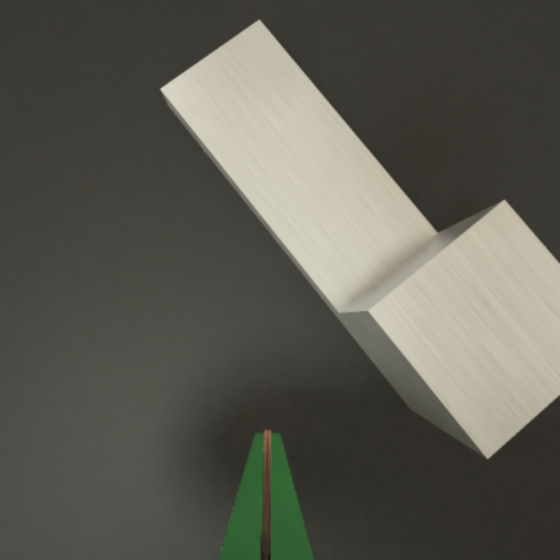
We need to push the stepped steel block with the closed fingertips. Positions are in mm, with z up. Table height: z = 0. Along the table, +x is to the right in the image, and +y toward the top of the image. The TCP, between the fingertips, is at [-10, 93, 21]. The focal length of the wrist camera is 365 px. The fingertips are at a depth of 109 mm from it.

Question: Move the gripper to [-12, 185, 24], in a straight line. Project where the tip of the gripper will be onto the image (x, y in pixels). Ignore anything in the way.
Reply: [263, 147]

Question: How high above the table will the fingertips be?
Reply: 24 mm

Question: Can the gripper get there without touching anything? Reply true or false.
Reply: true
